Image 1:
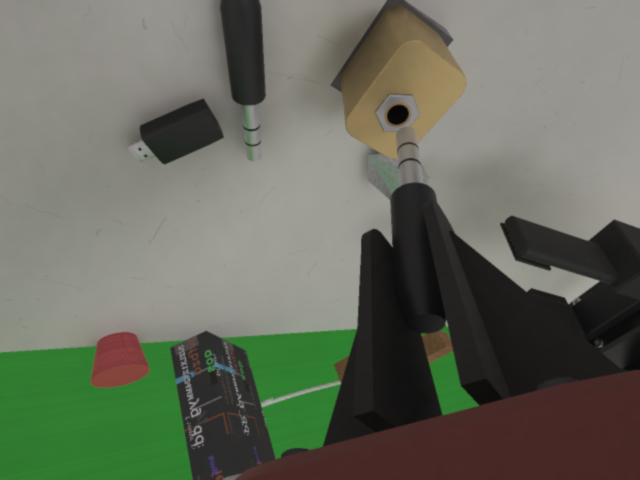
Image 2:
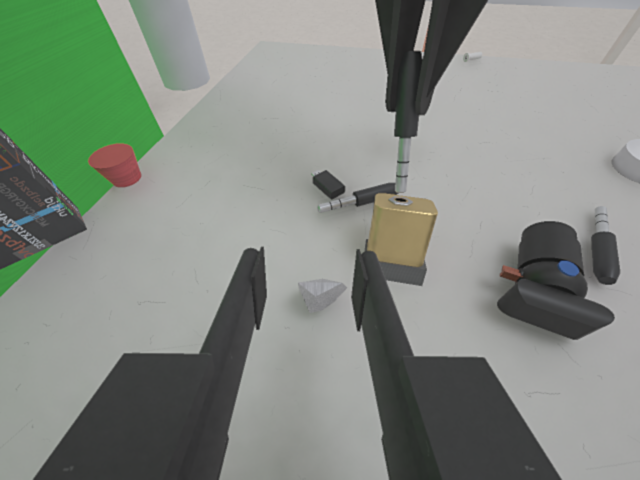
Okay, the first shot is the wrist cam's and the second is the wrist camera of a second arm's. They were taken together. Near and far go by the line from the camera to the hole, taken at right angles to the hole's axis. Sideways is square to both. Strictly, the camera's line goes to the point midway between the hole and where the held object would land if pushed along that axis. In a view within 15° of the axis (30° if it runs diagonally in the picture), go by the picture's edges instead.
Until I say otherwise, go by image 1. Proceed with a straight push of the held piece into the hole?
No. Tilt the held piece's rear end 6° right and 2° towards the camera, pivoting on its tip. Shift the held piece 0.8 mm left and 3.8 mm towards the camera. Then slide it straight in.

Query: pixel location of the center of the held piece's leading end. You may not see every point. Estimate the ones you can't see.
x=406, y=133

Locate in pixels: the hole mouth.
x=397, y=114

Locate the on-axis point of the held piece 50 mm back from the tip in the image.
x=419, y=259

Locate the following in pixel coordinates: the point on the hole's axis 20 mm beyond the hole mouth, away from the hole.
x=408, y=149

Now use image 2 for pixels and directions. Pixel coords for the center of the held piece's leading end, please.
x=400, y=192

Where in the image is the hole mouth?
x=400, y=199

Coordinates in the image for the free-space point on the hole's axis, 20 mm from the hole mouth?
x=408, y=165

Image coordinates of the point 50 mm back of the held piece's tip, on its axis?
x=409, y=92

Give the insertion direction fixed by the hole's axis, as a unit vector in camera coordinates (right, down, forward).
[-0.06, 0.87, 0.48]

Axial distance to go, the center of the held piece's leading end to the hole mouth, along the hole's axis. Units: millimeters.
5.9 mm

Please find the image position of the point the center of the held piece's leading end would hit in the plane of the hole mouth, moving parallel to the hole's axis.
x=398, y=201

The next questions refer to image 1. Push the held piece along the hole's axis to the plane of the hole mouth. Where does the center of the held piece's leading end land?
x=403, y=124

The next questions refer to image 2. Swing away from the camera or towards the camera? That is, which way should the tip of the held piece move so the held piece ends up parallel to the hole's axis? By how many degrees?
Away, 1°
